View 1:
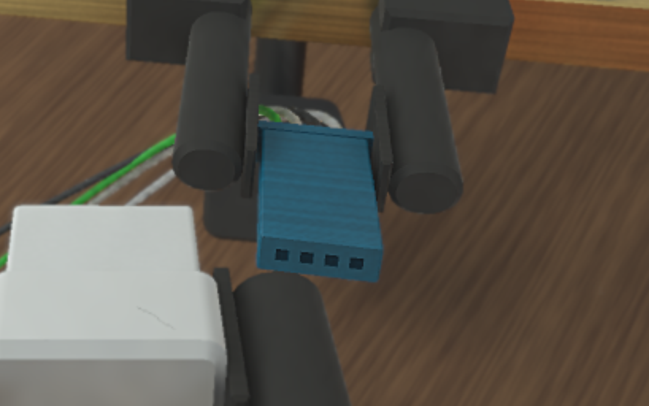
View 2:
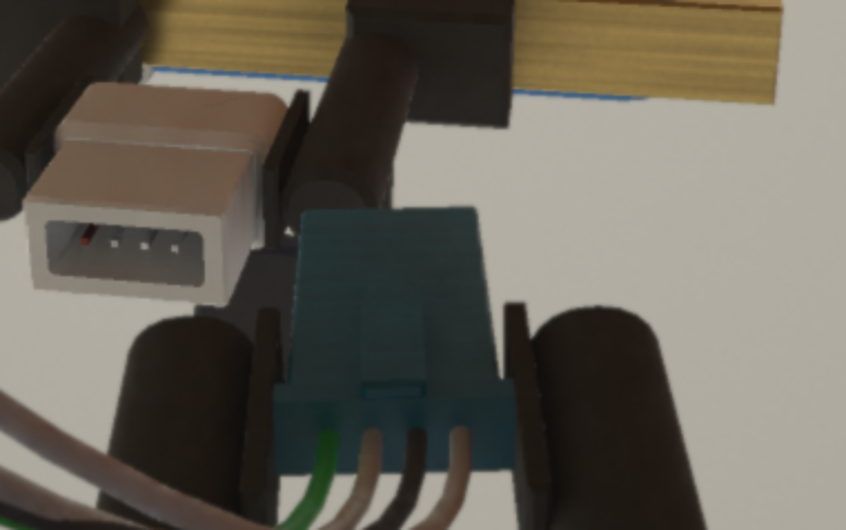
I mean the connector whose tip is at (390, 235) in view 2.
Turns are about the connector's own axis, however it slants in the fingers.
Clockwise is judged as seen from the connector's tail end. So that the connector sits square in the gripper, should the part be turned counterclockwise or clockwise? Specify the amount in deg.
0°
